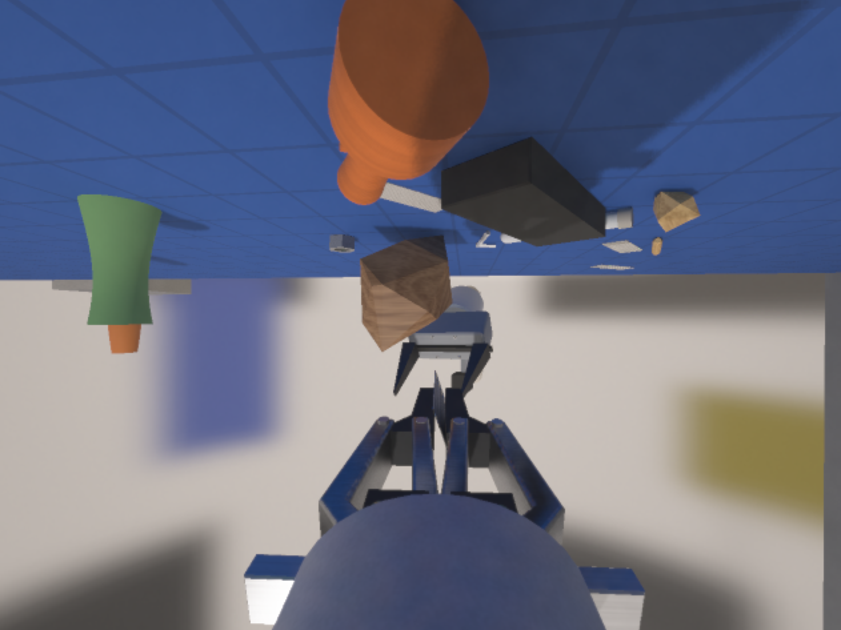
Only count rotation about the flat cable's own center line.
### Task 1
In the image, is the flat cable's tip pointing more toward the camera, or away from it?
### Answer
Away
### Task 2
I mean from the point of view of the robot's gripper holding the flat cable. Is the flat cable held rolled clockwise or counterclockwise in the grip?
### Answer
Counterclockwise
